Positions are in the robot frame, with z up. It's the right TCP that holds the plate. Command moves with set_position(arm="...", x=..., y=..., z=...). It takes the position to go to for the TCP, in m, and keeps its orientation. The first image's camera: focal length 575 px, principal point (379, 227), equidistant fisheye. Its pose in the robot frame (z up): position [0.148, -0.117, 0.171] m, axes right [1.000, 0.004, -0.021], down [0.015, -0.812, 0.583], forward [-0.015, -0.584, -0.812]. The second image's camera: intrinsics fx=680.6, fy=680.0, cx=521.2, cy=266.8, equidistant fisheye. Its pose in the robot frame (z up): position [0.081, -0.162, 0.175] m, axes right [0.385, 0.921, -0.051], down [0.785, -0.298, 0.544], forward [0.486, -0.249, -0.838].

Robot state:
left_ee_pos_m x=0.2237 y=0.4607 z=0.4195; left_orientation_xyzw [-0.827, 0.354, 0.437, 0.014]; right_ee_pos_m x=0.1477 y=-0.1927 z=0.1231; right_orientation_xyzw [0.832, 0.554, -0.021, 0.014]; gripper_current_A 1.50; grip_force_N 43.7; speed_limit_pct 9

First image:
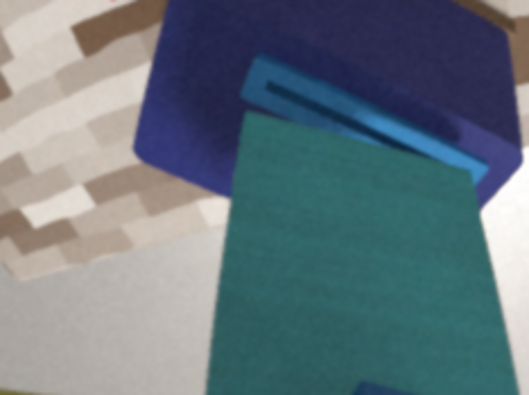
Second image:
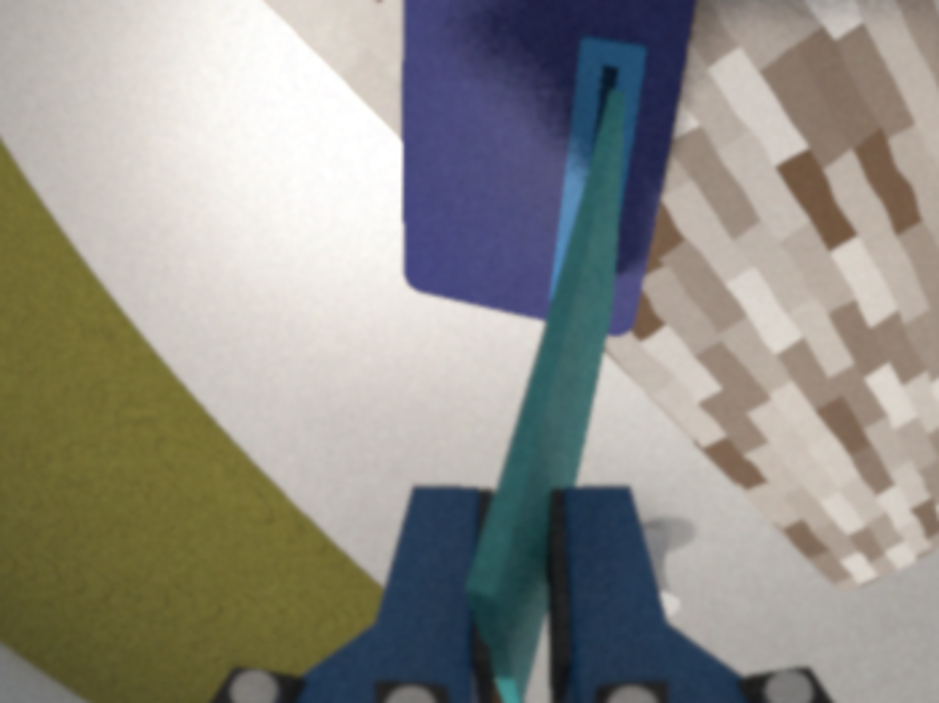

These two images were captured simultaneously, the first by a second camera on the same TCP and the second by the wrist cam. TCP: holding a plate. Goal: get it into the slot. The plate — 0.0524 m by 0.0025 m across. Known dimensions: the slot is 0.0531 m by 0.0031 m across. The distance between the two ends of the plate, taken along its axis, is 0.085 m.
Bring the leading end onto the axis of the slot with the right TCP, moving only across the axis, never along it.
set_position(arm="right", x=0.1467, y=-0.1984, z=0.1219)
